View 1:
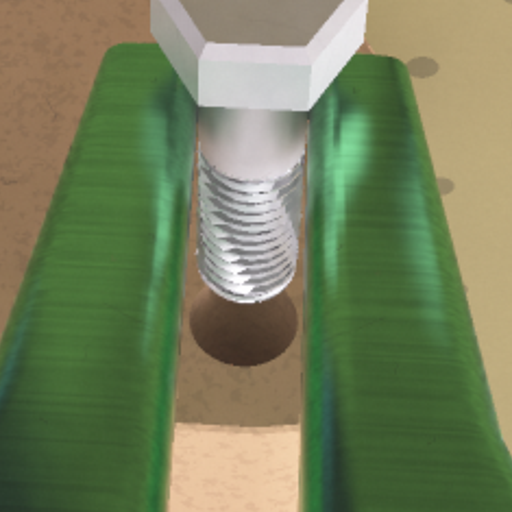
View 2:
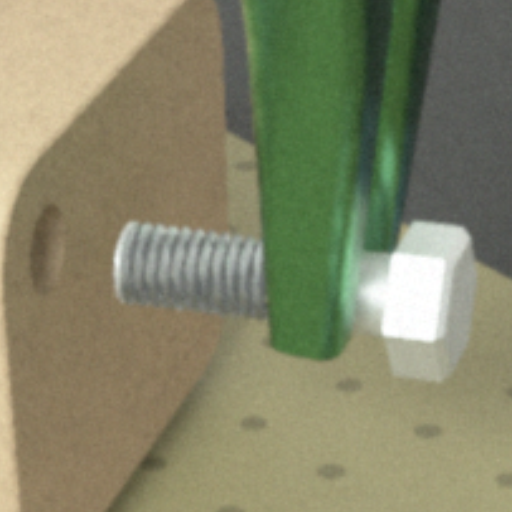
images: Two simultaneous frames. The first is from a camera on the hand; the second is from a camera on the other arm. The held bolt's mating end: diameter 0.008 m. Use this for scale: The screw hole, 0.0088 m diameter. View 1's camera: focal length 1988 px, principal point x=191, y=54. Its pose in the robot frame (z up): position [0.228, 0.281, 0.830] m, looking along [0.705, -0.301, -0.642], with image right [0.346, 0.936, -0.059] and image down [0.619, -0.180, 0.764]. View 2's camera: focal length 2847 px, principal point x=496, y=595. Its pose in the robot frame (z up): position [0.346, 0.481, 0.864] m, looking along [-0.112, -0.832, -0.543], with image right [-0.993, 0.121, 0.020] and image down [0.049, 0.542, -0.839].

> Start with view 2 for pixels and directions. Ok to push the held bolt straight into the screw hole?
Yes. It's lined up and straight, so guide it straight in.
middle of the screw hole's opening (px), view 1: x=243, y=319
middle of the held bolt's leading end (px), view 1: x=246, y=262
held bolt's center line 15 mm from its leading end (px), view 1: x=251, y=145
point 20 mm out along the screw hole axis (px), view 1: x=251, y=172
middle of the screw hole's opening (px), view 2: x=47, y=250
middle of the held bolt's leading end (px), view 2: x=127, y=262
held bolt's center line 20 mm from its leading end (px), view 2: x=330, y=288
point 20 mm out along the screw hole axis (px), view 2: x=248, y=276
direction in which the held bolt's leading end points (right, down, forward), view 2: [-0.97, -0.15, 0.19]
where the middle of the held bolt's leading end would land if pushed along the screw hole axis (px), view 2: x=47, y=251
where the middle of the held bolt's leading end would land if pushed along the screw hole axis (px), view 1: x=243, y=318
